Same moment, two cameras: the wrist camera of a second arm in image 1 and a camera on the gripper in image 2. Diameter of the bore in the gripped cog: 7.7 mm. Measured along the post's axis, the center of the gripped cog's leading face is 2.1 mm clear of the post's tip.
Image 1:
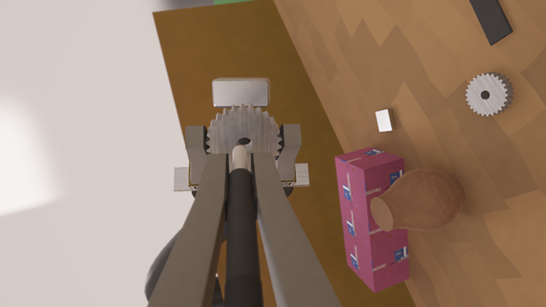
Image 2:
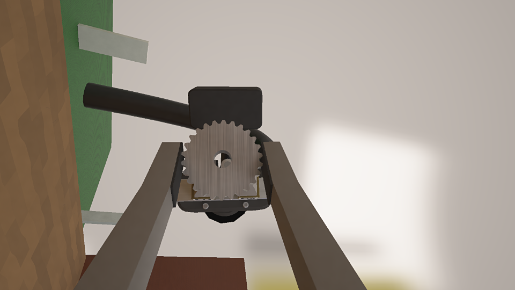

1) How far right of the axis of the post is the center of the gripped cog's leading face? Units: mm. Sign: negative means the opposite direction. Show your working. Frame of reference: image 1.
Leading end at (244, 145), post at (239, 149)
Gap along the axis ≈ 2.1 mm
Pushed straight on, it lands at (244, 147)
Its miss has a component of 5.1 px right
Scale that way ≈ 2.24 px/mm
Offset = 5.1 / 2.24 = 2.3 mm
So: +2.3
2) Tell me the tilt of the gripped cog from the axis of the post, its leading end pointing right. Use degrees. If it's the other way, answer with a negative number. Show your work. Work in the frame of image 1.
Leading end at (244, 145)
10 mm back along its center line: (243, 135)
If it were straight, that would be at (243, 134)
The difference has a component of 0.0 px left
At about 2.08 px/mm, that's 0.0 / 2.08 = 0.0 mm
Its tail end leans asin(0.0 / 10) = 0° that way
So: 0
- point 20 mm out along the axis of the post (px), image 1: (238, 129)
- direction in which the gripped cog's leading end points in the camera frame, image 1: [0.11, 0.50, -0.86]
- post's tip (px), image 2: (227, 164)
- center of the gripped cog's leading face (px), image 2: (222, 161)
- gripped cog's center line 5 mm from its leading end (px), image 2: (222, 159)
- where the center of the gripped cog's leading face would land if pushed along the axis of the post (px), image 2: (222, 162)
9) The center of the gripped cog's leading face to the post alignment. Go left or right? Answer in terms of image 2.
right
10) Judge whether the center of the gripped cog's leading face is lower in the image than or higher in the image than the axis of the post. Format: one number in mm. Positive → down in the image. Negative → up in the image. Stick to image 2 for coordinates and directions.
-1.1
